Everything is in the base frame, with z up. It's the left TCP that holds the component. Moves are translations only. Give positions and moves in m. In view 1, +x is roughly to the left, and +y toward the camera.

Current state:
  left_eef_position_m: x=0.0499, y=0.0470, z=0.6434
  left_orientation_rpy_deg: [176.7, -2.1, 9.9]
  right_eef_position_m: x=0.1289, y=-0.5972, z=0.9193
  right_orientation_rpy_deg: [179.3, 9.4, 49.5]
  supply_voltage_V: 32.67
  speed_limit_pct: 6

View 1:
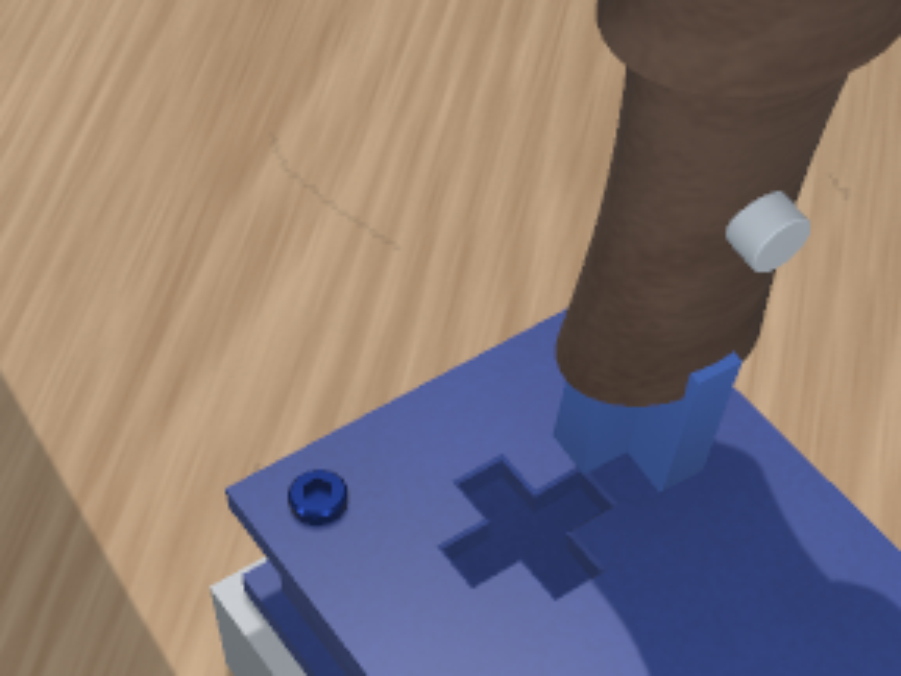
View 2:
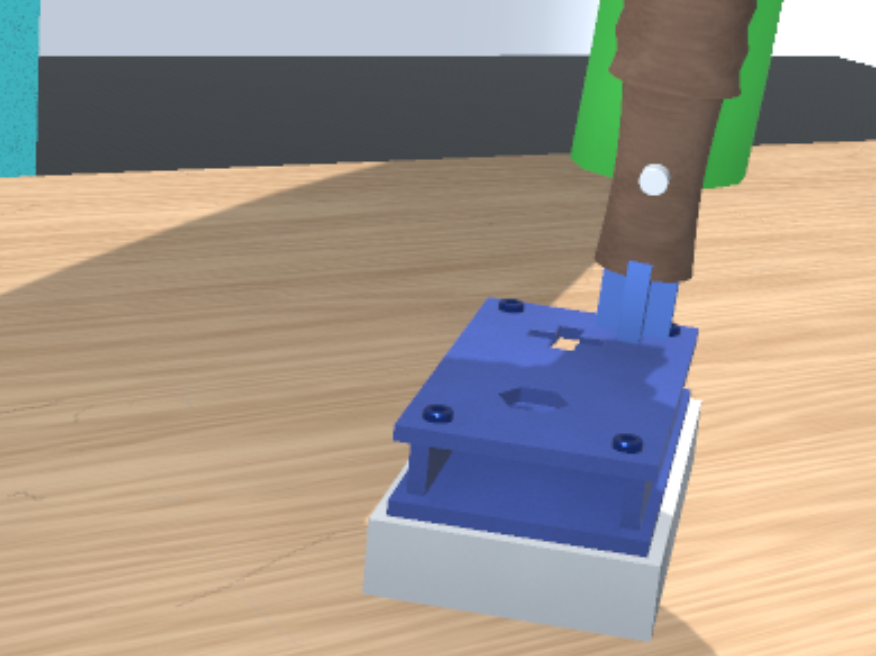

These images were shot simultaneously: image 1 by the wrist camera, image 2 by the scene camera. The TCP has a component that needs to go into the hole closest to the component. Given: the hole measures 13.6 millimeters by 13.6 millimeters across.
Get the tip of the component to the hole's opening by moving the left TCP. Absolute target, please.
x=0.0574, y=0.0559, z=0.6405

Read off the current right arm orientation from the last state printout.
[179.3, 9.4, 49.5]

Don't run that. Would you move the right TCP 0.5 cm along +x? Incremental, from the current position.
x=0.0050, y=0.0000, z=0.0000
